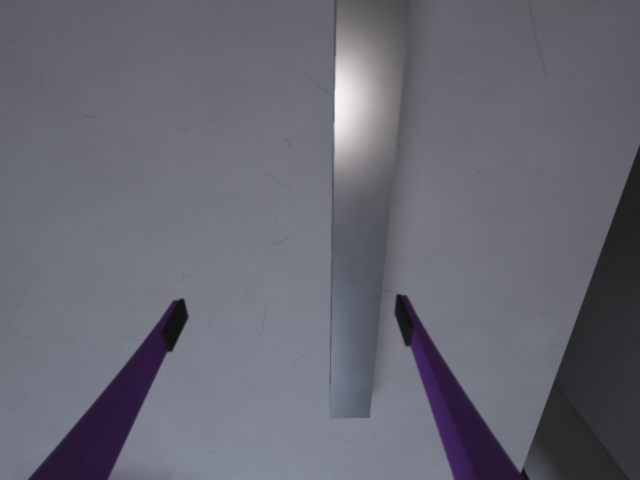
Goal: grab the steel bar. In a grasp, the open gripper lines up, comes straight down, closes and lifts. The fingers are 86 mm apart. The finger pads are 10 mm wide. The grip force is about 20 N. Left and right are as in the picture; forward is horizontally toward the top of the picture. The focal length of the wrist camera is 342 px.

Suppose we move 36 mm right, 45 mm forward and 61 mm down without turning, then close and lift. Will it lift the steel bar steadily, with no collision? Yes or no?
No
